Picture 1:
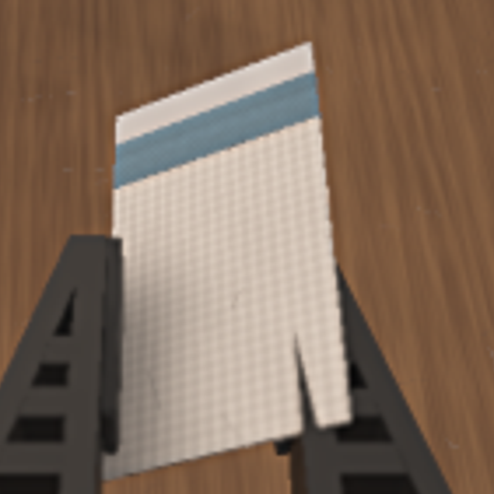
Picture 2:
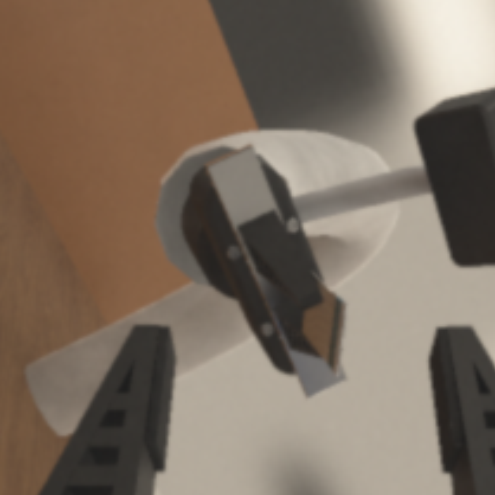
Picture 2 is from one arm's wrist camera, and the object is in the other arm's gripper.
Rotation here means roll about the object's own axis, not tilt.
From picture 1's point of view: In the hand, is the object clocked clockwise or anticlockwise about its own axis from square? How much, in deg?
anticlockwise, 28°

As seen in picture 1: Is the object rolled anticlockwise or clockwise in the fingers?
anticlockwise

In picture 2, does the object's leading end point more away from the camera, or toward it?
toward

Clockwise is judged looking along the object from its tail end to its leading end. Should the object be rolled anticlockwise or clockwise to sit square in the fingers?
clockwise
